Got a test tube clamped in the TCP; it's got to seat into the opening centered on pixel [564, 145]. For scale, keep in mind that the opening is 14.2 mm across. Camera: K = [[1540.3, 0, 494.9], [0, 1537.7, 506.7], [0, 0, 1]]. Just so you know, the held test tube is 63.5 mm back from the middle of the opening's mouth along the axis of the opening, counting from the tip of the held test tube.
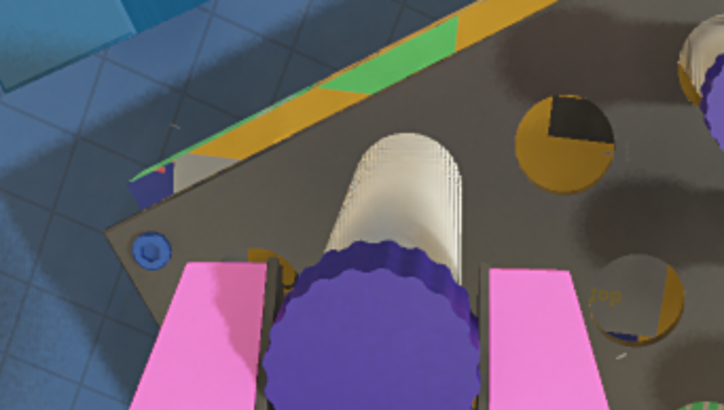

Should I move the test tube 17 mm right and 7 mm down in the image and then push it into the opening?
No. Tilt the test tube's rear end 3° left, pivoting on its tip. Then make that move, and slide it straight in.

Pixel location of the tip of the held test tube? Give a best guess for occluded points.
(408, 185)

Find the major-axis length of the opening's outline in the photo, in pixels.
101 px

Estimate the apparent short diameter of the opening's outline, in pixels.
99 px

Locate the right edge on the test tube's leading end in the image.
(456, 185)

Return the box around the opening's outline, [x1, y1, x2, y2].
[514, 94, 614, 195]

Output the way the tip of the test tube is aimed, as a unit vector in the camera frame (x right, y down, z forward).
[-0.02, -0.38, 0.93]

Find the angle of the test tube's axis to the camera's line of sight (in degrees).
10°

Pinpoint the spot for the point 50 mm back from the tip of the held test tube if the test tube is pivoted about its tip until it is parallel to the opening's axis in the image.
(353, 324)

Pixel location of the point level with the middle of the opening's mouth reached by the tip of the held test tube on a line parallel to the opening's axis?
(444, 95)
